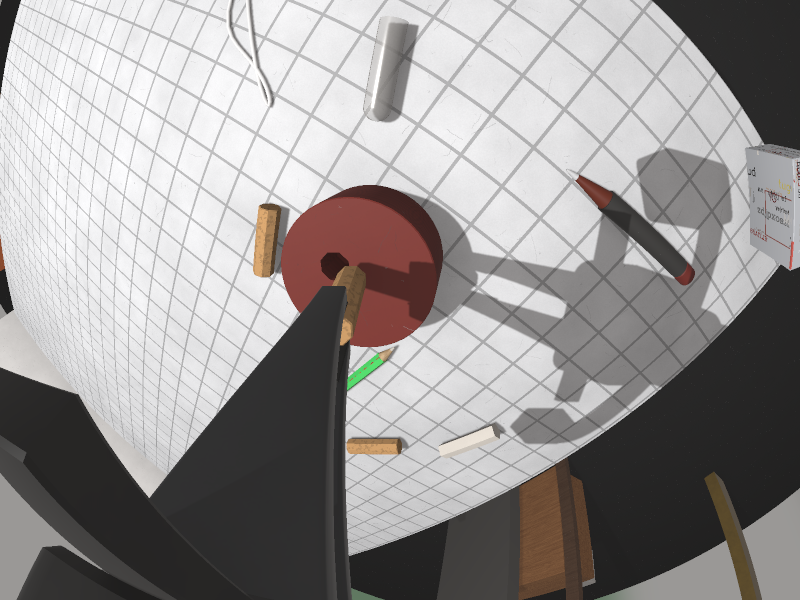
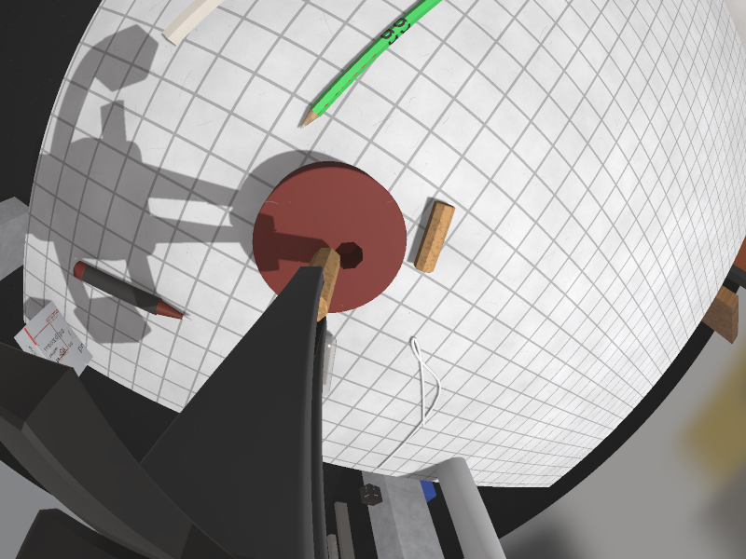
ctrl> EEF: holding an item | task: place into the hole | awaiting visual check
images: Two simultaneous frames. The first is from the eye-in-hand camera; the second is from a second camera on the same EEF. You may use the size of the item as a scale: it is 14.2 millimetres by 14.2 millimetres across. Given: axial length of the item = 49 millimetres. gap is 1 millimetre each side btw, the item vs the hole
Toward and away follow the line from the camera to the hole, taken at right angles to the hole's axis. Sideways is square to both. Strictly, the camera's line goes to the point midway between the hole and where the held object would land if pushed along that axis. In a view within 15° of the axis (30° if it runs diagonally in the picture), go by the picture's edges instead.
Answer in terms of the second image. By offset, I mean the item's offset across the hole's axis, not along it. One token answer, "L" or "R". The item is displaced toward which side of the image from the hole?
L

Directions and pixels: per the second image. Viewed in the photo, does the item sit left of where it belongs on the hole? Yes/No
Yes

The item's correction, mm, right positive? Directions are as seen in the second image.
12.2 mm

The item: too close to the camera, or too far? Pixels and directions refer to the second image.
Too close

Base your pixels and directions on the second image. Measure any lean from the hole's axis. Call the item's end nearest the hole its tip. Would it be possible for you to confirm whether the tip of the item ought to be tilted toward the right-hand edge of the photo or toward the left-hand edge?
It ought to be tilted toward the left-hand edge.
